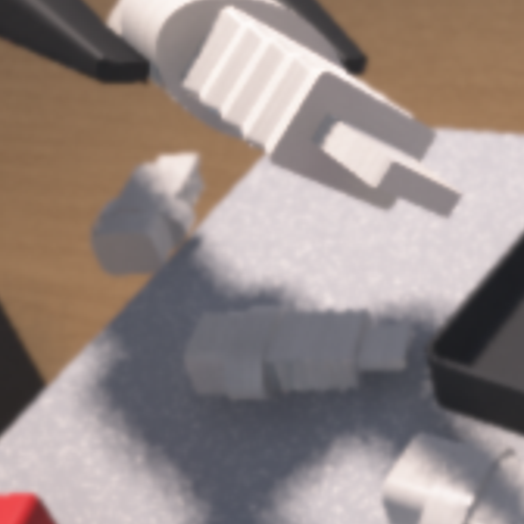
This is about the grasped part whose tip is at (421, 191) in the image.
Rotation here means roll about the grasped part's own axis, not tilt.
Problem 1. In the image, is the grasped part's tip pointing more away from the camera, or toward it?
toward
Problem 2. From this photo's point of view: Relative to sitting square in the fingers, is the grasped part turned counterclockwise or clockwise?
clockwise
